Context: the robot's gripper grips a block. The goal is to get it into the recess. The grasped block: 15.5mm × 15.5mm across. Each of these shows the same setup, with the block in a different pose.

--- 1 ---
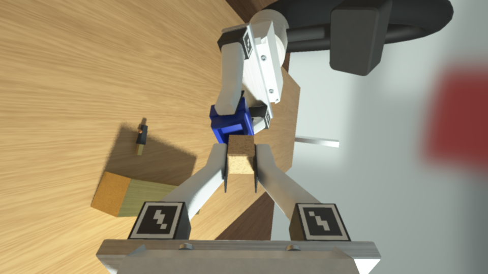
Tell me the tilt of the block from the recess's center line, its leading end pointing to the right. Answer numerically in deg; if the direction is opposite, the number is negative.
+1
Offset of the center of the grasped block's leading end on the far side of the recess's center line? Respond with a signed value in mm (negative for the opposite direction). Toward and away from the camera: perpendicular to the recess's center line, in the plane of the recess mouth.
-0.8
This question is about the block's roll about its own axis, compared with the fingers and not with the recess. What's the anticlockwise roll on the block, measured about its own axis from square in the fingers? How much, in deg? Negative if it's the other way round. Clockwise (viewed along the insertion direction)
0

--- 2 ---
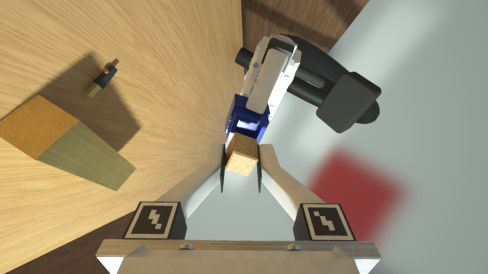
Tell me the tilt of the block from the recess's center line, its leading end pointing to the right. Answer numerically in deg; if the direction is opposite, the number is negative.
+1
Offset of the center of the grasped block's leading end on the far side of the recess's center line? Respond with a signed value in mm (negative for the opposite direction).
+2.0
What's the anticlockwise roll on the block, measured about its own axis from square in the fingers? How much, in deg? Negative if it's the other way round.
-22

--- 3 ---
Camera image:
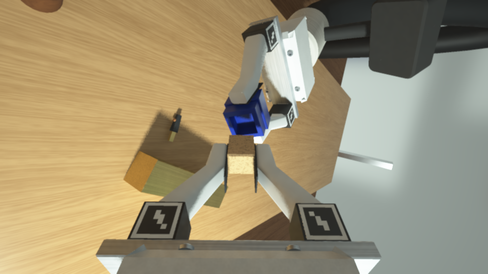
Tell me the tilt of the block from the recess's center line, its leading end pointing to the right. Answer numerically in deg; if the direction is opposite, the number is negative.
-11
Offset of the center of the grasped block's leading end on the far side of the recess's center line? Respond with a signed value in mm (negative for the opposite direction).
+4.6
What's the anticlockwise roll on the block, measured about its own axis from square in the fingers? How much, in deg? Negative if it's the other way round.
0

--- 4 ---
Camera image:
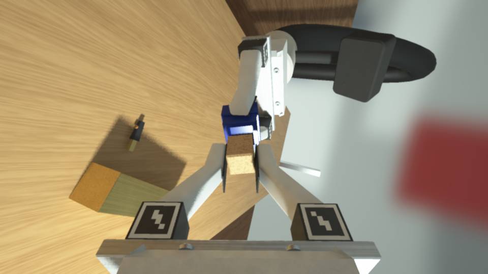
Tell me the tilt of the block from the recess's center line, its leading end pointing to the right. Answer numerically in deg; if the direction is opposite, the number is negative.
0
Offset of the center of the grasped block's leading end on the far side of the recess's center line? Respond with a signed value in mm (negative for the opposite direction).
-0.4
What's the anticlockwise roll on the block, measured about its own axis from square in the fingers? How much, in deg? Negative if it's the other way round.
+8

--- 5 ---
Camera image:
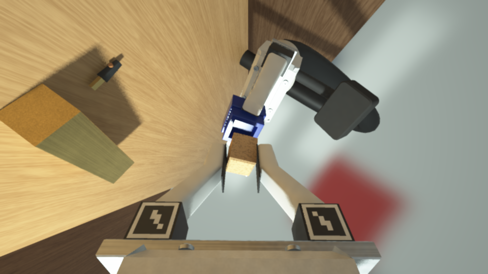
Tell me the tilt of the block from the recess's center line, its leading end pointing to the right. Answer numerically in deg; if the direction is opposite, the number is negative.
+4
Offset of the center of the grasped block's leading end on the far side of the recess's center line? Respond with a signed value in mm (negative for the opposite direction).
-2.2
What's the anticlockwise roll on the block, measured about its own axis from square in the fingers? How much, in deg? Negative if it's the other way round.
-14

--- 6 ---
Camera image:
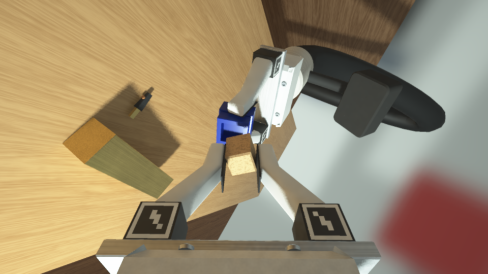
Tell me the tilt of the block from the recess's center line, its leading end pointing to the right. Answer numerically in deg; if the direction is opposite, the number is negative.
-10
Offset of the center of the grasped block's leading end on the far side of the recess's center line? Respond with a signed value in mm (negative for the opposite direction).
-7.3
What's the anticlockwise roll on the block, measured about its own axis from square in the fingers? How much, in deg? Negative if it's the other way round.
+16

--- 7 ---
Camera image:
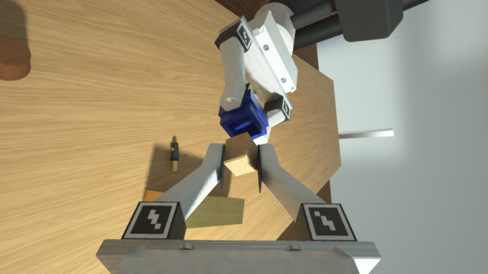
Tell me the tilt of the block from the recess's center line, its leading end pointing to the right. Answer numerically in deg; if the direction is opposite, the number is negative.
+2
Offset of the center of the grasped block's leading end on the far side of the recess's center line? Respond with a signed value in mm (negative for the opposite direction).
+5.0
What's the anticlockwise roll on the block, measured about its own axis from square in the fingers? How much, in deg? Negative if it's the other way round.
+30

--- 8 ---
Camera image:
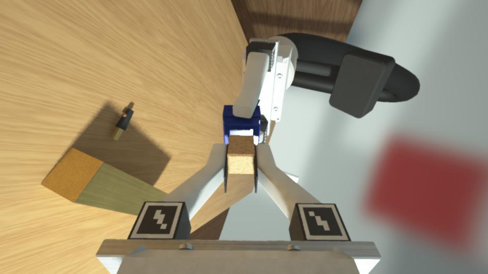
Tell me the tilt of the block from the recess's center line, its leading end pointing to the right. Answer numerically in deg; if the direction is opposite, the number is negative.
0
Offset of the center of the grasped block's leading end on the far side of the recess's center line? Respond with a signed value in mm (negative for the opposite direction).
0.0
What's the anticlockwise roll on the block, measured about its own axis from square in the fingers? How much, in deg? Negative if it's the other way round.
0
